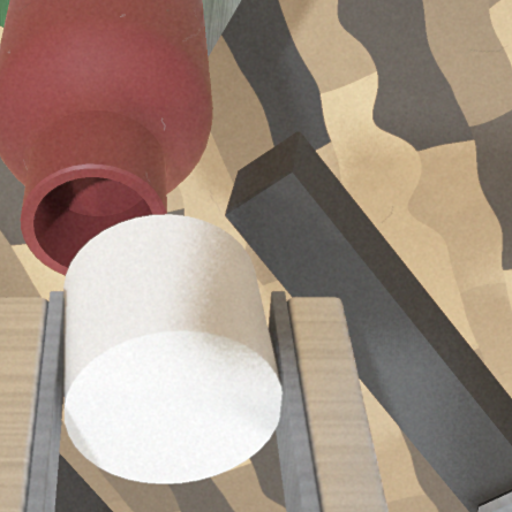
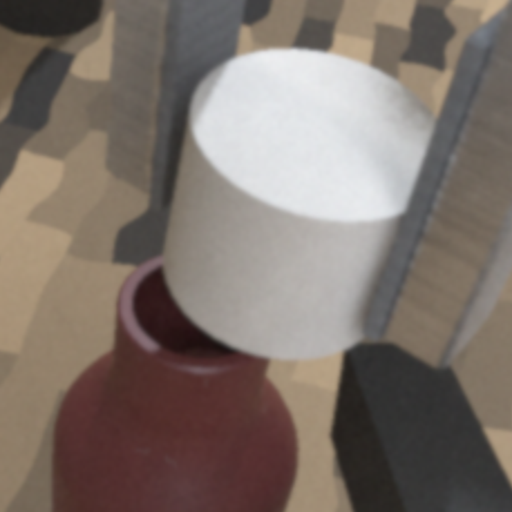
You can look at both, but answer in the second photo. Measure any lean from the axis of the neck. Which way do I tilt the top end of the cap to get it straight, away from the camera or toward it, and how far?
Away from the camera, 2 degrees

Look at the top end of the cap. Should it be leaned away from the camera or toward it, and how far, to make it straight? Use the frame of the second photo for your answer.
Away from the camera, 2 degrees

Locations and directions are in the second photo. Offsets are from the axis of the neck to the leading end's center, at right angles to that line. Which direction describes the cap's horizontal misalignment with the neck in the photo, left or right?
Right

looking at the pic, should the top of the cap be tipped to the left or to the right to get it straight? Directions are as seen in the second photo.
left

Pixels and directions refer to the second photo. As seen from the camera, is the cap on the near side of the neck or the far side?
near

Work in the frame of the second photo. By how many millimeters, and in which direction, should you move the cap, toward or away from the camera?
4.9 mm away from the camera
